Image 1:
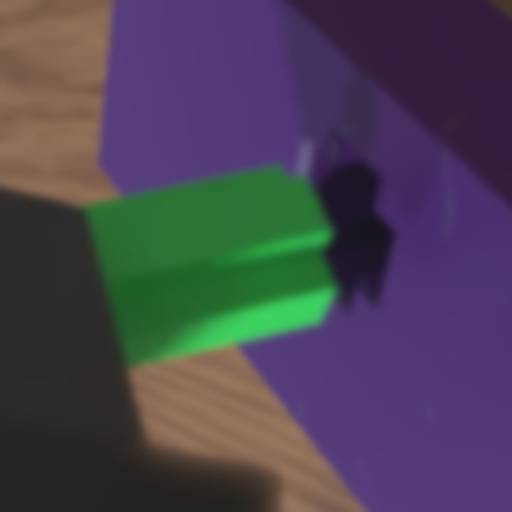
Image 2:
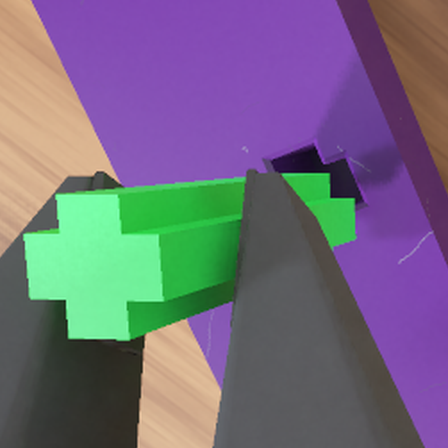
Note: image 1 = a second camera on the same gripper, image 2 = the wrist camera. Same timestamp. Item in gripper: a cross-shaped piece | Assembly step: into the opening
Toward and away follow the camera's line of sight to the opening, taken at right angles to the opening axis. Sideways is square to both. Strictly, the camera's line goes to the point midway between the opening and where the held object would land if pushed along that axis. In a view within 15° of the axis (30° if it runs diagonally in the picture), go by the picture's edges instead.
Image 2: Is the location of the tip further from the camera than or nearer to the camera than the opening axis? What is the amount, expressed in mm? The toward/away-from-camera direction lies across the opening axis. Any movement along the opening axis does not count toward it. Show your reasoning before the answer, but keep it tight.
Image 2: tip at (311, 218), opening at (310, 196)
Image 1: tip at (299, 243), opening at (339, 221)
Let g be the gap along the axis, d the offset away from image 2's camera, and s the offset downward in image 2
s ≈ 3.0 mm
In image 2 it looks 1.1 mm out along the axis: 0.34 g + 0.94 d - 0.03 s = 1.1
In image 1 it looks 4.0 mm out along the axis: 0.85 g + 0.33 d - 0.41 s = 4.0
Solving: g = 6.6 mm, d = -1.1 mm
Final answer: 1.1 mm nearer
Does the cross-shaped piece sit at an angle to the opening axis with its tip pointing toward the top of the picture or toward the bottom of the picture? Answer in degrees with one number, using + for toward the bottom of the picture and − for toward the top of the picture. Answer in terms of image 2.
6
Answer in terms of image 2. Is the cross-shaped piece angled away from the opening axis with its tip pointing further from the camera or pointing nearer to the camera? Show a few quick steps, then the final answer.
Tip at (311, 218)
30 mm back along its center line: (199, 243)
If it were straight, that would be at (226, 261)
The difference has a component of 16.7 px further from the camera
At about 8.4 px/mm, that's 16.7 / 8.4 = 2.0 mm
Its tail end leans asin(2.0 / 30) = 4° that way, so its tip points nearer to the camera
Final answer: nearer
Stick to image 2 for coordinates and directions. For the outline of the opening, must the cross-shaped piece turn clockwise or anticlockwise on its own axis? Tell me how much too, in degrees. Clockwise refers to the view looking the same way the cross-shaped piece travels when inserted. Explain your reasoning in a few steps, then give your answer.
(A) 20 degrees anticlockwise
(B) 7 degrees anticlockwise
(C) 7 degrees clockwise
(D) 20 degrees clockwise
Across its tip, its midline runs from (309, 172) to (313, 263)
Matched to the opening, that would run from (294, 175) to (328, 260)
So it's rolled about 20° clockwise
Final answer: A
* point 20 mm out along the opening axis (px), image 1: (151, 265)
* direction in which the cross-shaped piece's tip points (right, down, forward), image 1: [0.87, -0.22, 0.45]
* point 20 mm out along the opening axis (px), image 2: (261, 217)
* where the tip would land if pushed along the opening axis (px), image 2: (324, 211)
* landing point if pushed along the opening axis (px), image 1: (358, 229)
